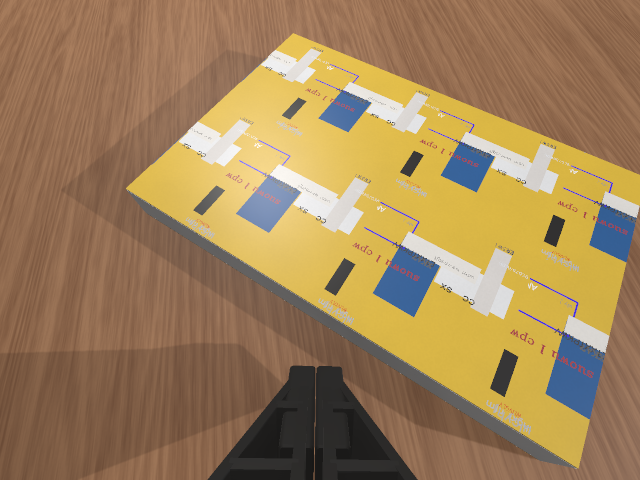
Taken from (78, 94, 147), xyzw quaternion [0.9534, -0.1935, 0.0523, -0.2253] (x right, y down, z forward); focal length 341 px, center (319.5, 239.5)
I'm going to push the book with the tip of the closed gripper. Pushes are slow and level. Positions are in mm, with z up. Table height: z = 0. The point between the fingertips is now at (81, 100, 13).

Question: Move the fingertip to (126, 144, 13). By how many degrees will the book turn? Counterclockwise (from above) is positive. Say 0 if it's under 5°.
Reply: 0

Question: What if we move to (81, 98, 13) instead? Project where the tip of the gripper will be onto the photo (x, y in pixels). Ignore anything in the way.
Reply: (318, 396)

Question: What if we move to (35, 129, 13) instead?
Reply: (172, 362)
